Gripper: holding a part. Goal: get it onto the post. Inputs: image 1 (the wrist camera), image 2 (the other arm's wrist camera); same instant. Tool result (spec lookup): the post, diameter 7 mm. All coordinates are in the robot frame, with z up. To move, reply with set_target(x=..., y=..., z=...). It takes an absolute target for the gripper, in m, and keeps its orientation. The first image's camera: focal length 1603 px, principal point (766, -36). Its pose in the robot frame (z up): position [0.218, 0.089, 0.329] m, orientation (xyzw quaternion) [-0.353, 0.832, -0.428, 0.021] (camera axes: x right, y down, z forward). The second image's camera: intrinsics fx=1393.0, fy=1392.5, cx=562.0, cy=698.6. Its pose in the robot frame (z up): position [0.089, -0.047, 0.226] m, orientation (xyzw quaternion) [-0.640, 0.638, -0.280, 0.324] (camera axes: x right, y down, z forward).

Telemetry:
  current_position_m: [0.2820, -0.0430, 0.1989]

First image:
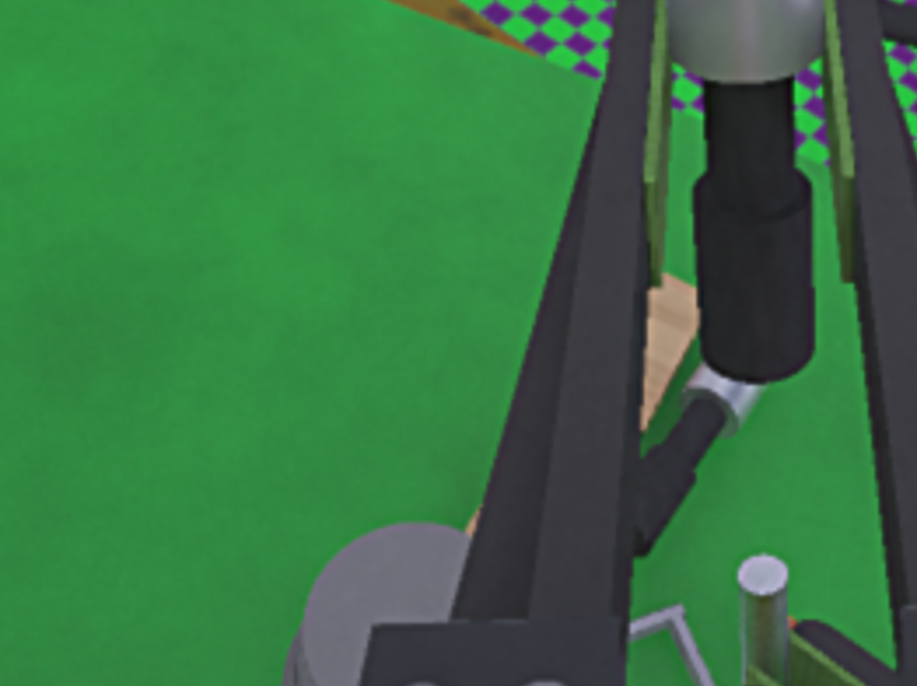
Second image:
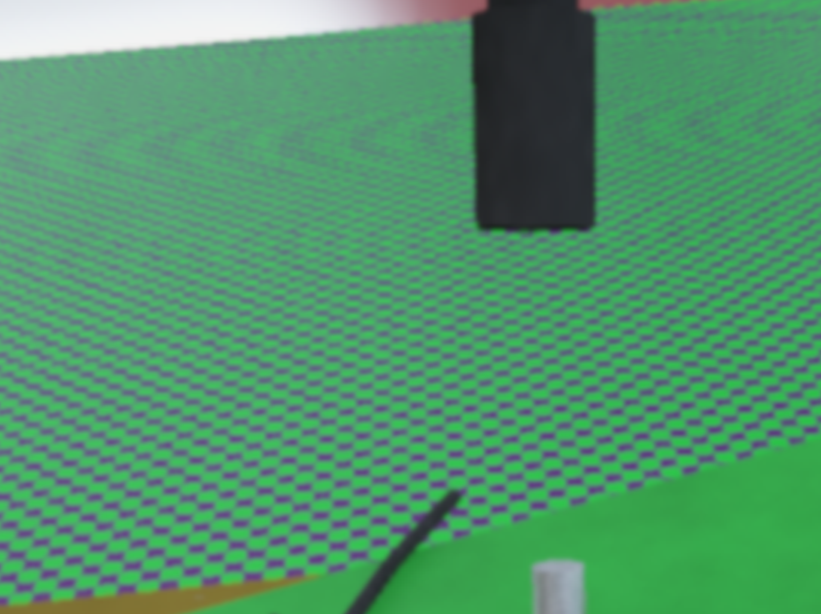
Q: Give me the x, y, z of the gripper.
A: [0.2820, -0.0430, 0.1989]

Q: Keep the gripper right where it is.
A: set_target(x=0.2820, y=-0.0430, z=0.1989)
